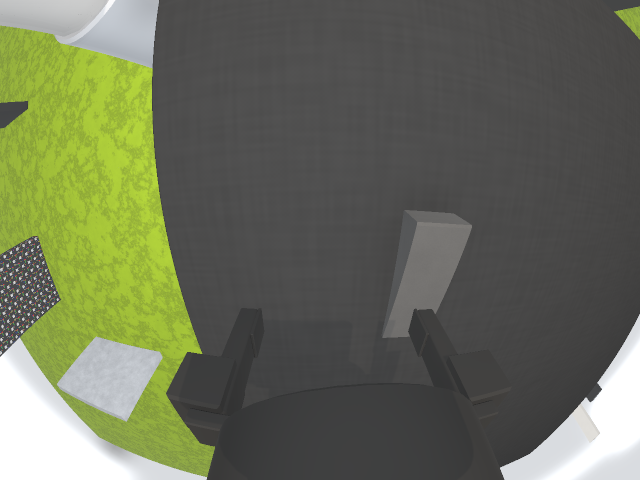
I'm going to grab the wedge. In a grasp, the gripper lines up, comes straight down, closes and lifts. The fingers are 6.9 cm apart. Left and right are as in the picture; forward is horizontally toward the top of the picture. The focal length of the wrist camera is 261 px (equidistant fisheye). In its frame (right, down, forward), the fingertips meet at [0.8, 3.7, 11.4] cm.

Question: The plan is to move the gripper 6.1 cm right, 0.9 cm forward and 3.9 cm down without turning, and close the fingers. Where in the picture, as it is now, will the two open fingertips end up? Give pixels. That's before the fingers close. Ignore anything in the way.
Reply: [380, 264] and [480, 264]

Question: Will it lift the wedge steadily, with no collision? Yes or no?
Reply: Yes

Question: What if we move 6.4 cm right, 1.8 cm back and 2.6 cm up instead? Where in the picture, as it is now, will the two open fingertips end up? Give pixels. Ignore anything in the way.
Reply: [407, 385] and [523, 362]

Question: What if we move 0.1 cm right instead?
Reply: [264, 319] and [412, 320]

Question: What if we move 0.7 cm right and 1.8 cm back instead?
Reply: [280, 347] and [415, 345]

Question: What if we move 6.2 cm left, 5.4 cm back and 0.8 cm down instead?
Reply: [185, 368] and [288, 380]
